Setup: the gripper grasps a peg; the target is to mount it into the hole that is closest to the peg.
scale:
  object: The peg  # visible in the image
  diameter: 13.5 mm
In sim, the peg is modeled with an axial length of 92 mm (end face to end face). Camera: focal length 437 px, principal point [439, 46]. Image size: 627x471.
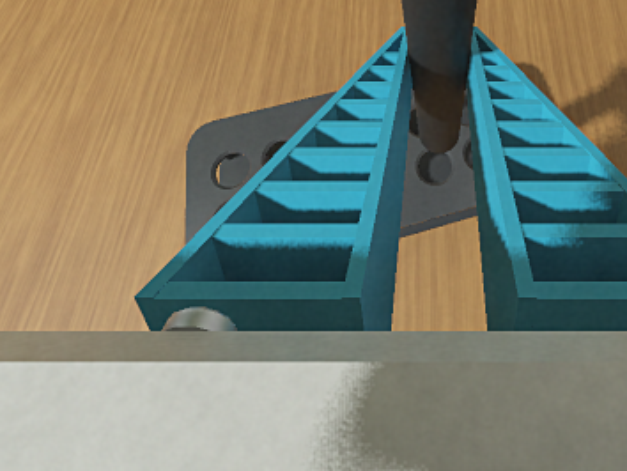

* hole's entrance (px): [435, 165]
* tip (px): [439, 133]
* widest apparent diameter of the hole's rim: 34 px
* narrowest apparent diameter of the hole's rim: 34 px
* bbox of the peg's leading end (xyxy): [419, 114, 459, 153]
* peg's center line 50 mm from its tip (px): [439, 67]
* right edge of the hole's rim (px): [452, 165]
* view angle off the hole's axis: 14°
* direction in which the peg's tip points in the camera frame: [0.00, 0.48, 0.88]
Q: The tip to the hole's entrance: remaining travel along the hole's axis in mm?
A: Unclear from nearly end-on: roughly 35 to 55 mm. A look from the side would settle it.
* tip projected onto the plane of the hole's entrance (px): [439, 165]
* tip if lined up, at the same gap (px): [434, 133]
